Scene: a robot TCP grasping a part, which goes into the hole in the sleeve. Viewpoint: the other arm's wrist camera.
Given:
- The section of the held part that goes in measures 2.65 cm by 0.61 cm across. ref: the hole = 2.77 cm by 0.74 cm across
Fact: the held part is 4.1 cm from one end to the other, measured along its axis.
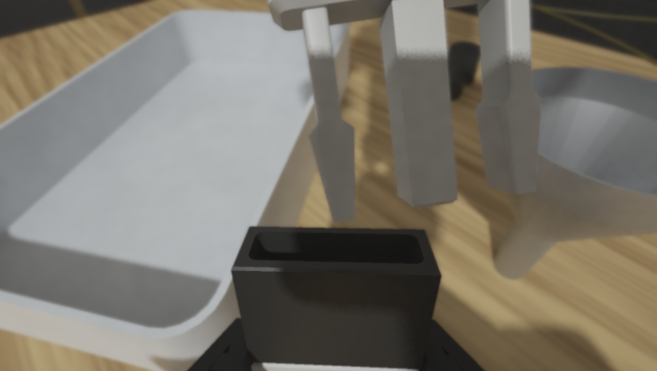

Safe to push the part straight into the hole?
No. Swing the part's back end 11 deg to the right and 18 deg nearer to the camera, pivoting on its tip. Twist it 7 deg clockwise, as seen from its back end. Move the part 12.2 mm to the left and 5.5 mm further from the camera. Then guide it straight in.
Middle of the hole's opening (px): [335, 246]
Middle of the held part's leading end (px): [426, 201]
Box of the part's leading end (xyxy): [329, 183, 537, 222]
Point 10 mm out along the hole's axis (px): [335, 194]
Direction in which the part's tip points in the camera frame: [0.15, 0.97, 0.18]
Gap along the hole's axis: 13.2 mm
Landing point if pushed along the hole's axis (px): [413, 279]
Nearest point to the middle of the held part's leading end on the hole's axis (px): [335, 175]
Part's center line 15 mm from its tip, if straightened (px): [447, 75]
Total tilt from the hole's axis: 21 deg
